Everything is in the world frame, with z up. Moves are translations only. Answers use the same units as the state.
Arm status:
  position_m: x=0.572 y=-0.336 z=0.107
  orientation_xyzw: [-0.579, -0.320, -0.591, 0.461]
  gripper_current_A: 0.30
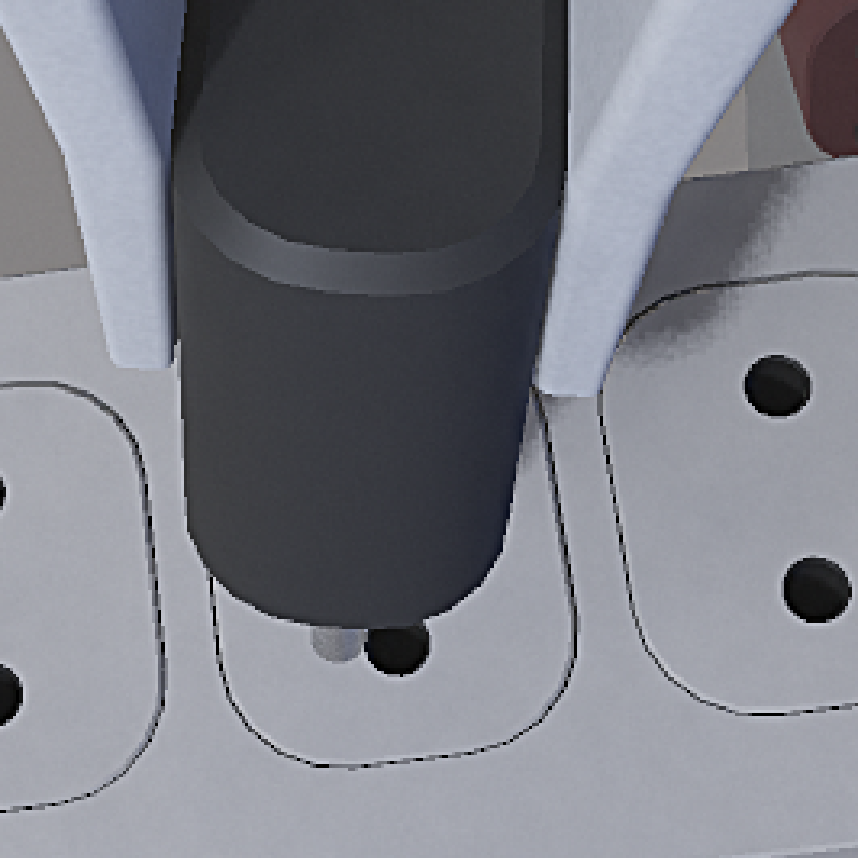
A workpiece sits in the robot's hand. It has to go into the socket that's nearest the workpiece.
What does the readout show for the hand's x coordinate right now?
0.572 m
